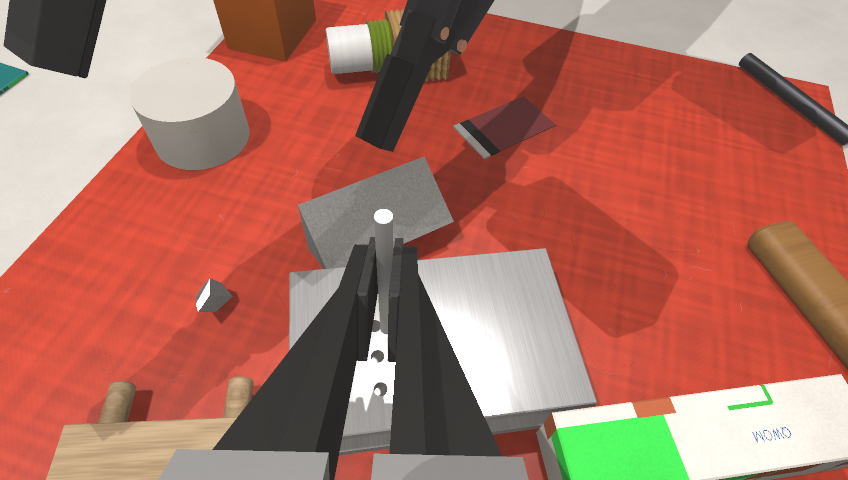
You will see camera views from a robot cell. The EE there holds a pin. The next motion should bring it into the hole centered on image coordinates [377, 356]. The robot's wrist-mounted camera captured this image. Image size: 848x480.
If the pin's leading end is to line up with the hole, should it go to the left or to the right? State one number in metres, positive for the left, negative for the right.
0.0035
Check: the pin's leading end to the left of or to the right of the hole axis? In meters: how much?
right, 0.0035 m
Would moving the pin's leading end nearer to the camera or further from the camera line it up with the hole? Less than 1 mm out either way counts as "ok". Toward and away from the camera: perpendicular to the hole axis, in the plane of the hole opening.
further
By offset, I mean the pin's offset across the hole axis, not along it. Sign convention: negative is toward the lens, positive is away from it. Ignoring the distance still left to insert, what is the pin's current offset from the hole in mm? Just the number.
-2.2
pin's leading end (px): (387, 328)
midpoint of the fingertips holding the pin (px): (386, 265)
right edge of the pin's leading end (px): (393, 327)
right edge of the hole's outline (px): (384, 355)
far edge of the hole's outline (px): (377, 350)
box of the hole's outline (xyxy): [370, 350, 384, 362]
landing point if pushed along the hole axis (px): (388, 361)
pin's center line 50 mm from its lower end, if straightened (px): (383, 228)
